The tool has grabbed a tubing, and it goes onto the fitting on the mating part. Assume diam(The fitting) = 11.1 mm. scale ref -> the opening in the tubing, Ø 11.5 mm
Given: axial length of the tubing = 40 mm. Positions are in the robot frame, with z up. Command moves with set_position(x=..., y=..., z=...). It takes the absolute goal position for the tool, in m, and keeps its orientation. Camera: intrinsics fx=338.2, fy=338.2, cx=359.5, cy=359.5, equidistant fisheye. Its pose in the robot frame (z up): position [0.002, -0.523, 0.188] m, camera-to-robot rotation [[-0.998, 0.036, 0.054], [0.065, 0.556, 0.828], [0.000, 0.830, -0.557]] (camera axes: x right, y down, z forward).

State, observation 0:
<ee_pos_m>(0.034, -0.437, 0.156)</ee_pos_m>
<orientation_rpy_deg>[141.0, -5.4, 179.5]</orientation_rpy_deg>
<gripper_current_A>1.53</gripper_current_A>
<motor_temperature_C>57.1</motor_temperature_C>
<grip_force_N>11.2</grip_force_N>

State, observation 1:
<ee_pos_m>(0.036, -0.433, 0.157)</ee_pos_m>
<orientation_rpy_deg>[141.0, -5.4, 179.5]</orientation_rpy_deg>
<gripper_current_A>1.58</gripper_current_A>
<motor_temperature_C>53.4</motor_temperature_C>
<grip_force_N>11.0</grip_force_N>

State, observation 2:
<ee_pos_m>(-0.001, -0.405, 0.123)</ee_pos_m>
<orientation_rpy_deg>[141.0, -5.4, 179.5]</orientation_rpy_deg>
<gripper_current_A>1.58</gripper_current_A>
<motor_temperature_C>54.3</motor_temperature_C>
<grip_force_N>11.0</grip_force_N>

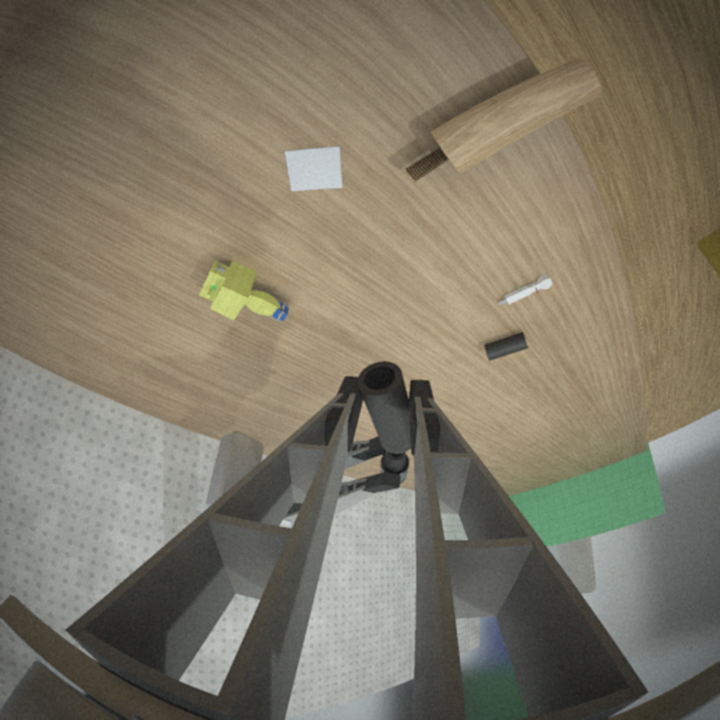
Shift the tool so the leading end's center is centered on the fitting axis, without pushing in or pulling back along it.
set_position(x=-0.001, y=-0.405, z=0.121)
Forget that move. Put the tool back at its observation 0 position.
set_position(x=0.034, y=-0.437, z=0.156)
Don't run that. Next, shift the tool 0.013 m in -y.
set_position(x=-0.001, y=-0.418, z=0.123)
